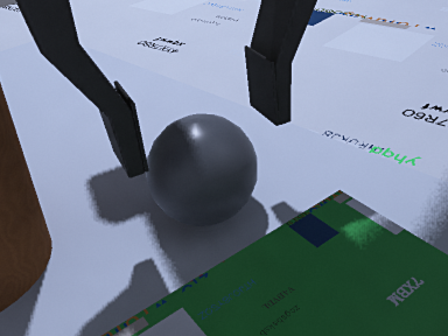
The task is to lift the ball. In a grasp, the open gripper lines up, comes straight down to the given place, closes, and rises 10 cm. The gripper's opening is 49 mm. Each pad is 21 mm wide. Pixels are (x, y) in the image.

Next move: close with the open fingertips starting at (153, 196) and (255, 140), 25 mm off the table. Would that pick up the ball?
Yes
